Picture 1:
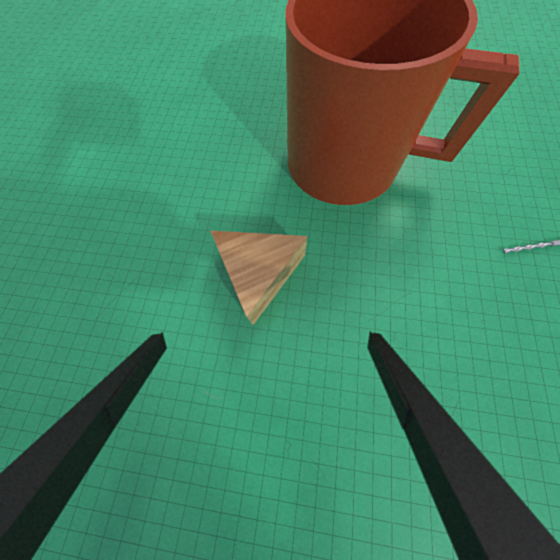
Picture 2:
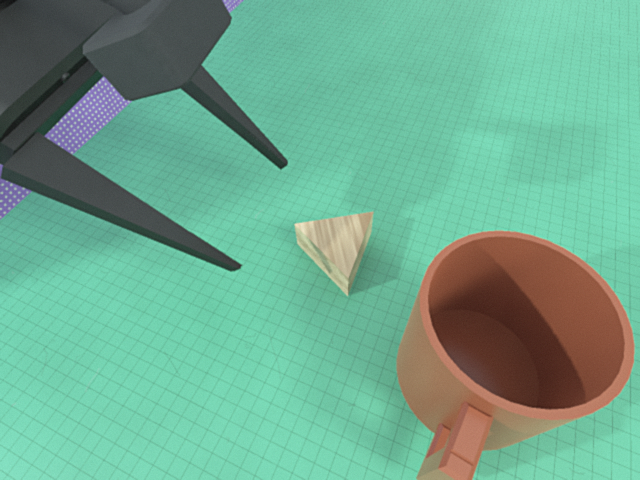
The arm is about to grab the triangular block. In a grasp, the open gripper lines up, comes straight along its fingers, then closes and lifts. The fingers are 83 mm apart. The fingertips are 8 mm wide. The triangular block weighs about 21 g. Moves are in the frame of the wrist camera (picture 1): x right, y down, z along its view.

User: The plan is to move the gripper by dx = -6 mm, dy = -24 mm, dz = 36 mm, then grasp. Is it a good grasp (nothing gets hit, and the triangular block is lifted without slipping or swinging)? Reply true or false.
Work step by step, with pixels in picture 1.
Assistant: Open fingertips: (184, 280) and (334, 279)
Their height above the table: 23 mm
Way in: clear.
The fingers overlap it by 7 mm from their tips.
They meet a corner or a slope.
That's too steep for friction to hold.
Answer: false

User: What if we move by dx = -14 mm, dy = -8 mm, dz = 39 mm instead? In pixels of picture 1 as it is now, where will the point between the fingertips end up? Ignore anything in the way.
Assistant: (245, 309)

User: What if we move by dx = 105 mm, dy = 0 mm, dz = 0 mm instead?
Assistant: (522, 339)
